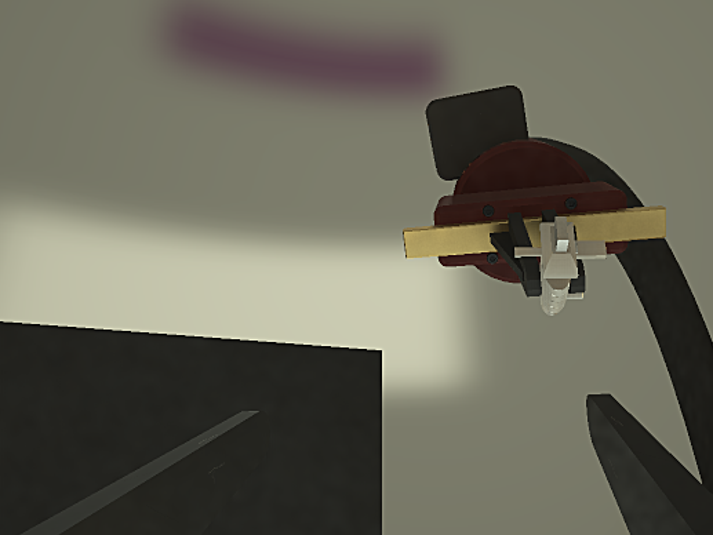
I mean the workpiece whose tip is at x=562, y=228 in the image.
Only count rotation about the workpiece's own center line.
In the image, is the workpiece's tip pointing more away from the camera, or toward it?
toward
